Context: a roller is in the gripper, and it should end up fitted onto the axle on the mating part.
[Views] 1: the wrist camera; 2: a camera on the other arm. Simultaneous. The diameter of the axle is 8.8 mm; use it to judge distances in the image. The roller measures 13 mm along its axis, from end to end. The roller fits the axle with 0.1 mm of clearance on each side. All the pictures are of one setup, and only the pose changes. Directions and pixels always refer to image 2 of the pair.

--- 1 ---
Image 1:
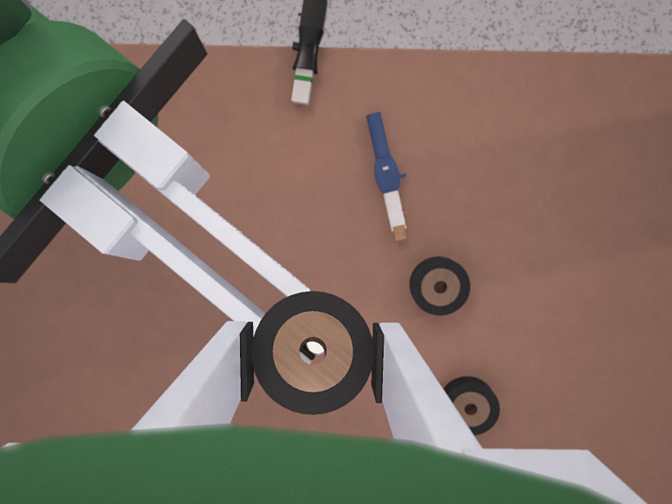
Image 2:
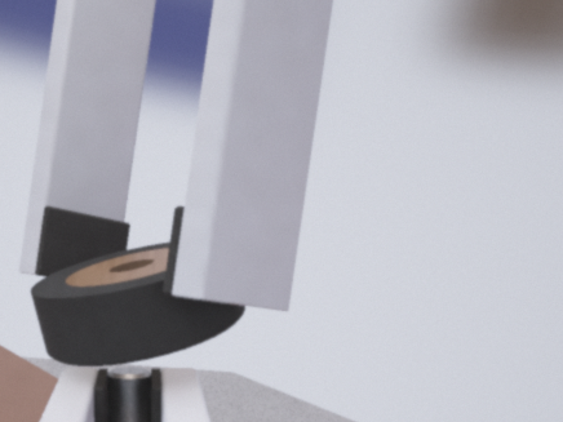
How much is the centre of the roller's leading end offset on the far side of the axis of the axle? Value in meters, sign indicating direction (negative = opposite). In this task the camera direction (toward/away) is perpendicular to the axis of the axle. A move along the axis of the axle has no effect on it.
0.0003
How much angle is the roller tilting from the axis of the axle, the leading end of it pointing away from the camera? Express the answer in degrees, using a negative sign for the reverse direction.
8
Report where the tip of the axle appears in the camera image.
[129, 370]
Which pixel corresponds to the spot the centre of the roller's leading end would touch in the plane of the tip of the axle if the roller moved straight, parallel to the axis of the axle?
[146, 370]
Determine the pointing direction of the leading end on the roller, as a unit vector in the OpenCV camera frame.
[0.22, 0.95, 0.22]

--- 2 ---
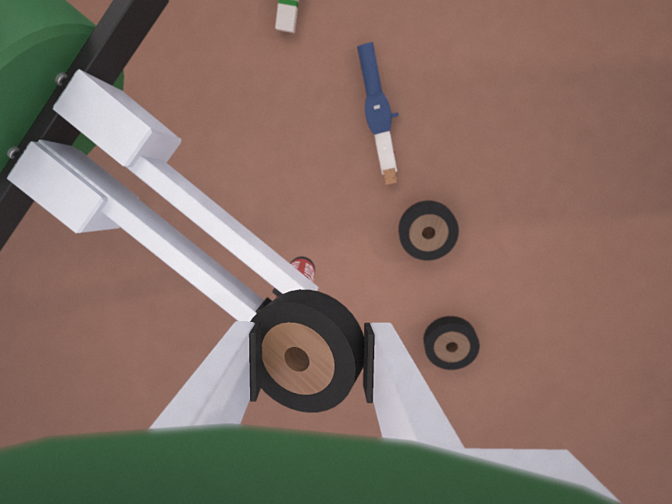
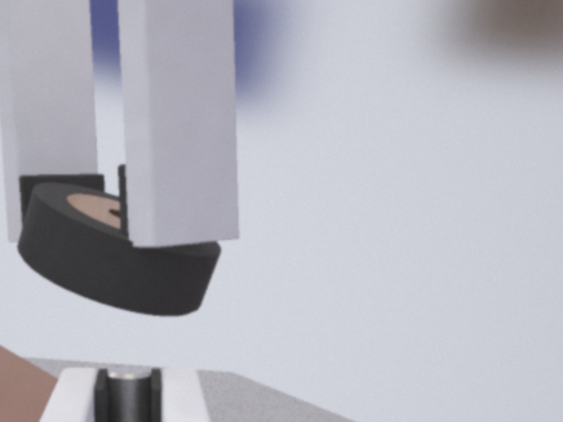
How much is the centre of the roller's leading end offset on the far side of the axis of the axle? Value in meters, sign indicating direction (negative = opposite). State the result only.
0.0094
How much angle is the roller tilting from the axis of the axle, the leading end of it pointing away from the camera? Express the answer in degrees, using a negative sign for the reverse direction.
13
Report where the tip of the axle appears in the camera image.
[129, 370]
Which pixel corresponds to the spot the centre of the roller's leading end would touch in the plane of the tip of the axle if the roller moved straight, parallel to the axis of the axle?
[110, 361]
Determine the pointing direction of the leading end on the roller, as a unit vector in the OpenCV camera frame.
[-0.32, 0.90, 0.29]
